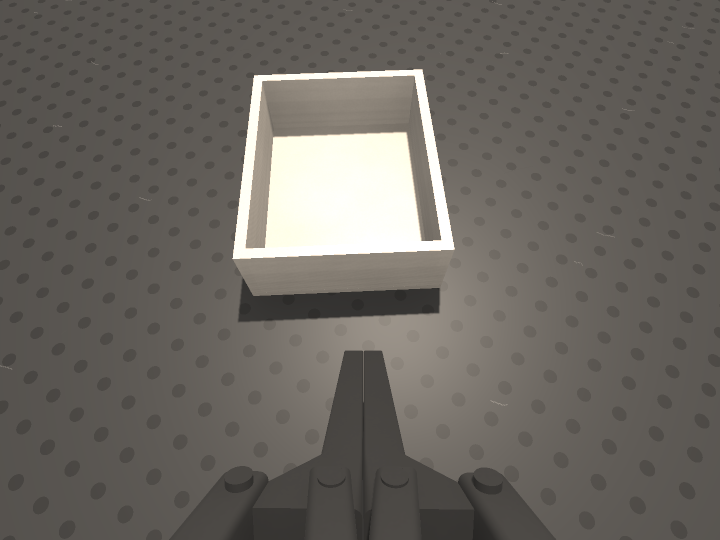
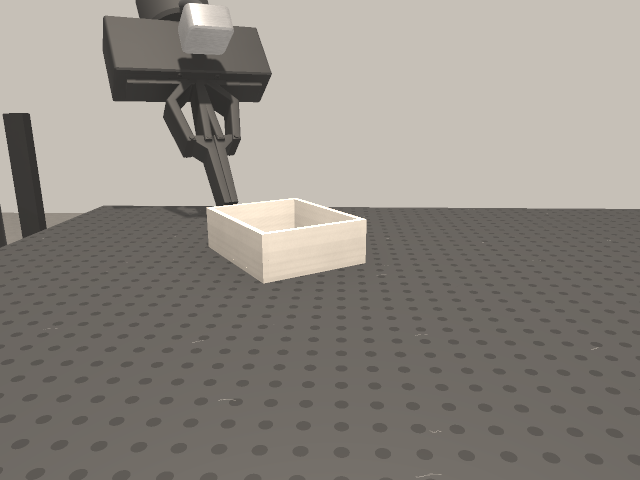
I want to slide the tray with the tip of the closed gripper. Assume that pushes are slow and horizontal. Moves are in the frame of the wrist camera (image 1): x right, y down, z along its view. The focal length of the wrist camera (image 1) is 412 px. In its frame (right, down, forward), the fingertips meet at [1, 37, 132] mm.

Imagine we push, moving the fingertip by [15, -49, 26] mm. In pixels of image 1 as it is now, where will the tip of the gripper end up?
[400, 237]

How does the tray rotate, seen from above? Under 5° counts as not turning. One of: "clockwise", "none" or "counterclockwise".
counterclockwise
